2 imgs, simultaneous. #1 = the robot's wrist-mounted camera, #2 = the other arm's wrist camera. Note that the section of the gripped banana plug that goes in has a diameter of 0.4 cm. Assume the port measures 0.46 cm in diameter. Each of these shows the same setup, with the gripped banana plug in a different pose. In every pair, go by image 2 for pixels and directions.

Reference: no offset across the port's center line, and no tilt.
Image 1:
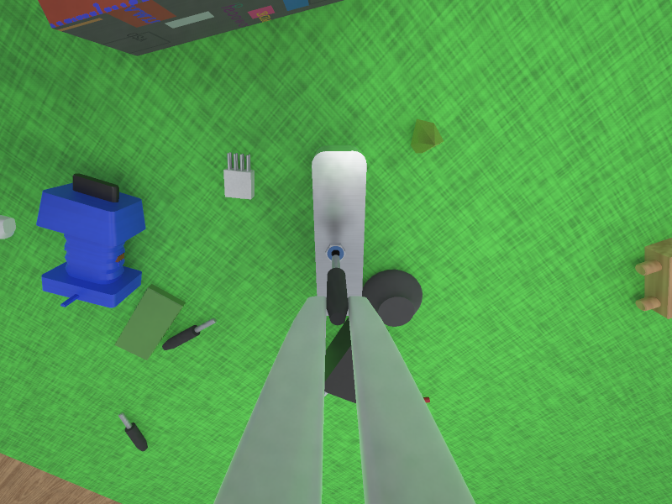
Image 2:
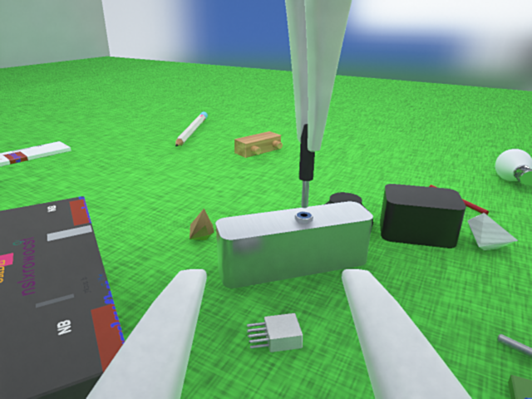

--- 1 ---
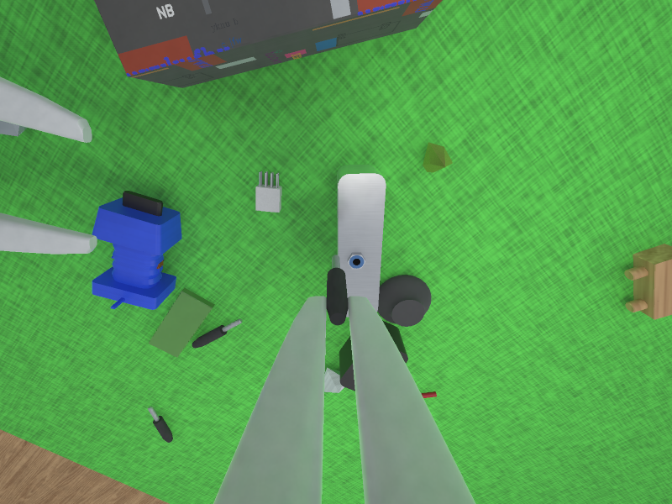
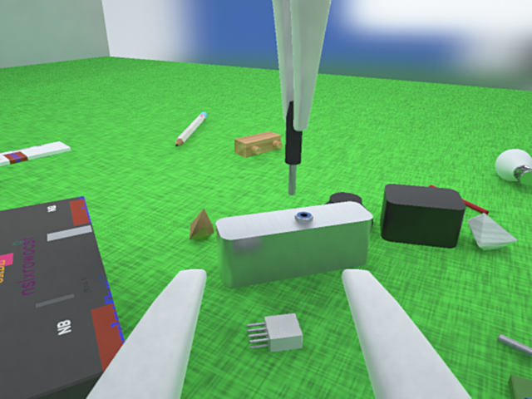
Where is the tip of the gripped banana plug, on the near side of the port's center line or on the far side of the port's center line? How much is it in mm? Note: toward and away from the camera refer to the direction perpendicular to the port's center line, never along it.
Near side, 16 mm

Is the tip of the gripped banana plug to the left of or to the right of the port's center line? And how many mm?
Left, 7 mm

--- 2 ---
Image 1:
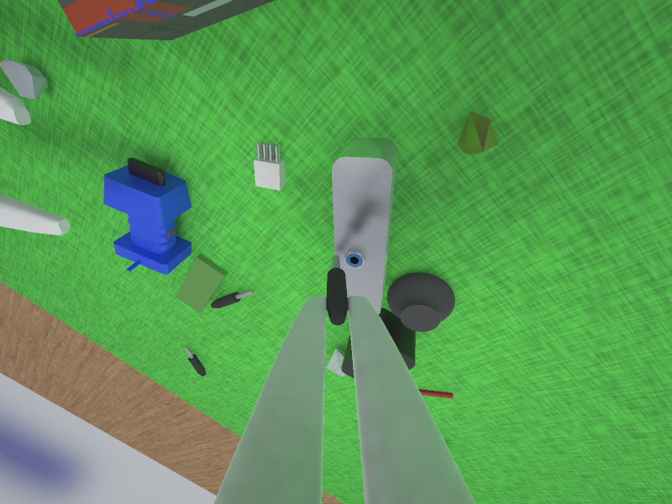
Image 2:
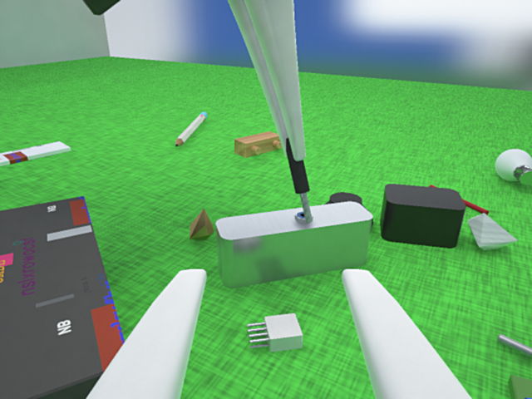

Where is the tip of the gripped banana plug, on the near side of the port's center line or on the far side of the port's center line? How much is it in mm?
Near side, 9 mm

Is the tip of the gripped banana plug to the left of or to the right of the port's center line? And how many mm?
Right, 3 mm
